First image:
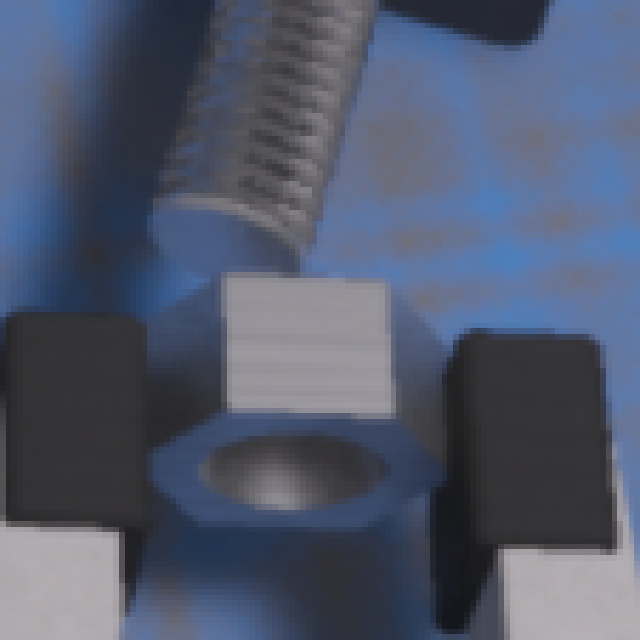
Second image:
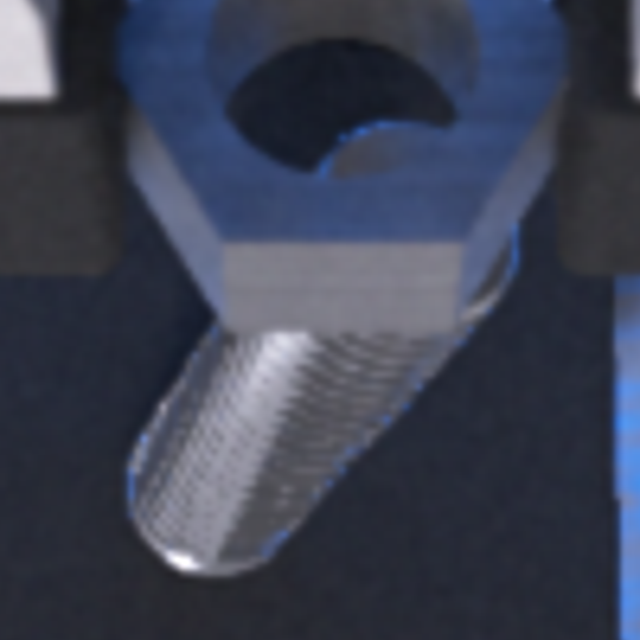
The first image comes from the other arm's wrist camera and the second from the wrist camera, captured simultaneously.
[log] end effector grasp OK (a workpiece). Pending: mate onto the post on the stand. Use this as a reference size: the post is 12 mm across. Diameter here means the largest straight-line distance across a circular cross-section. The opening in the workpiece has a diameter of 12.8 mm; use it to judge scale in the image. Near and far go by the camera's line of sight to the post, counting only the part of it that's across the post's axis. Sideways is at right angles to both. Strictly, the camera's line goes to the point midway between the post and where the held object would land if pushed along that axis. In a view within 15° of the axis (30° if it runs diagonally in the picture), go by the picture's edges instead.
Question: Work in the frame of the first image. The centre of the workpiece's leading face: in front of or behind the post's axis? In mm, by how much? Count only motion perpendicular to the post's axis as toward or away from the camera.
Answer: Behind, 0.6 mm
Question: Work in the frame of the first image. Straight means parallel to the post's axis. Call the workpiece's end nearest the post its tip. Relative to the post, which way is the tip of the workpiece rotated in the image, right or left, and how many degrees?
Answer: Left, 17 degrees
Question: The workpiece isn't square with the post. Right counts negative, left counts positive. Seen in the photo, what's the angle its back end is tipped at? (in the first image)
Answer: -17°
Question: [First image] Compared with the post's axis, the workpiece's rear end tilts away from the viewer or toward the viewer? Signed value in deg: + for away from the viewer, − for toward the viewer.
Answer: 0
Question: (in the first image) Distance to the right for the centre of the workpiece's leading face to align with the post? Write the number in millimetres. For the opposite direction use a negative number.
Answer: -5.8
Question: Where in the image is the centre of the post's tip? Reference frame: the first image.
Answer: (225,248)
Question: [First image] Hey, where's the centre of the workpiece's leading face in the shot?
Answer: (287,333)
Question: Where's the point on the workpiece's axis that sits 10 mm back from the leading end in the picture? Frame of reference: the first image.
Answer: (293,468)
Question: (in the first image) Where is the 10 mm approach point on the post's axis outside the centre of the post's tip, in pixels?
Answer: (188,372)
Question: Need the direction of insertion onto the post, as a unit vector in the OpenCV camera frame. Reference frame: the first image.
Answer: [0.33, -0.75, 0.58]
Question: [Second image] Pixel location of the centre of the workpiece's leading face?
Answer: (339,154)
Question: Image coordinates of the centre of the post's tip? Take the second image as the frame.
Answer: (418,220)
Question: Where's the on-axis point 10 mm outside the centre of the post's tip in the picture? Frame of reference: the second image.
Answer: (485,133)
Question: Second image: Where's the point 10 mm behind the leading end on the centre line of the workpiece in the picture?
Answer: (342,52)
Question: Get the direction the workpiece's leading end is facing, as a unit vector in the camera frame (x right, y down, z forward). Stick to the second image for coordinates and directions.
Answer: [0.00, 0.19, 0.98]
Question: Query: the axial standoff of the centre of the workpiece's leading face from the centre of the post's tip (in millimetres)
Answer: 4.6 mm
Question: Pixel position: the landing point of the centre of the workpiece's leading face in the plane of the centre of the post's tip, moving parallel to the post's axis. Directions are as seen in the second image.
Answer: (313,194)
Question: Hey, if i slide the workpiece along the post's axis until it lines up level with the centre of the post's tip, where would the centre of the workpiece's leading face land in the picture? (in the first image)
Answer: (303,278)
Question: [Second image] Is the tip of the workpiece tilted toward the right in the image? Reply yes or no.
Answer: yes
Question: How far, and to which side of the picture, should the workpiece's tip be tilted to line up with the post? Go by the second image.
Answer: 14° to the left
